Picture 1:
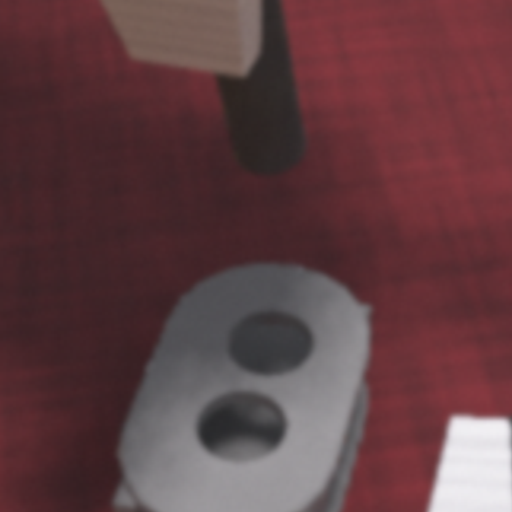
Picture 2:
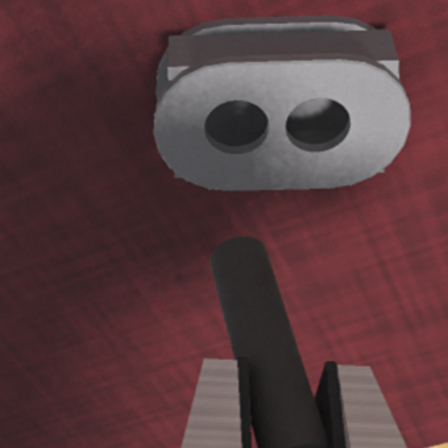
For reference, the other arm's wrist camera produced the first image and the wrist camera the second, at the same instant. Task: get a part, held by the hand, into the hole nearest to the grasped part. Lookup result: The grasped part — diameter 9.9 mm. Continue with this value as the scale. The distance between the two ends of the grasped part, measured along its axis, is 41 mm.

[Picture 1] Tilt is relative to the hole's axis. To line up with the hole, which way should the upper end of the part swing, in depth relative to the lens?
Away from the lens
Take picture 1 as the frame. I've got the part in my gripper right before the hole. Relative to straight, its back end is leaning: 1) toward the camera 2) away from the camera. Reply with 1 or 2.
1
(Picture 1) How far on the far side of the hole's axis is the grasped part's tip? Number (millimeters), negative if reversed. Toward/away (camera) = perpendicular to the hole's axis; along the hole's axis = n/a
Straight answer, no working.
+0.8
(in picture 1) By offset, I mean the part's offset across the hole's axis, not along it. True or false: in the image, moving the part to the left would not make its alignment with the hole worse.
True
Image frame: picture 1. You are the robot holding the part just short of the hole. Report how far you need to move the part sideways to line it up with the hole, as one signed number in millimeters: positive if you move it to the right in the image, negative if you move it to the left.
-0.7 mm
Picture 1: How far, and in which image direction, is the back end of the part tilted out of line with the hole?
6° to the left
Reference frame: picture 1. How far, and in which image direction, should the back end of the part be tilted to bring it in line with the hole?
6° to the right
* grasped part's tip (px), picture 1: [269, 146]
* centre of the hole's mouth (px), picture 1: [270, 342]
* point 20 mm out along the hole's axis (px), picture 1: [267, 248]
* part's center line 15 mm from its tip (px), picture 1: [254, 69]
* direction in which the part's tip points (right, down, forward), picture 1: [0.05, 0.57, 0.82]
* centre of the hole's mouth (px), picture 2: [236, 127]
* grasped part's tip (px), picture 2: [238, 257]
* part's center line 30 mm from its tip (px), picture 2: [280, 402]
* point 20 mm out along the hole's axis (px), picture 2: [240, 190]
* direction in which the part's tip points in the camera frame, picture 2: [-0.18, -0.73, 0.66]
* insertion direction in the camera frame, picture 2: [0.00, -0.70, 0.72]
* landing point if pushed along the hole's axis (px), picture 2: [231, 126]
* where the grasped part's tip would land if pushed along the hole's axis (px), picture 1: [275, 338]
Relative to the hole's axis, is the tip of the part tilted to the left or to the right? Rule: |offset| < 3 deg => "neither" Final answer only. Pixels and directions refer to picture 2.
left
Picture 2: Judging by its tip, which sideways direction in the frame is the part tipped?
Left
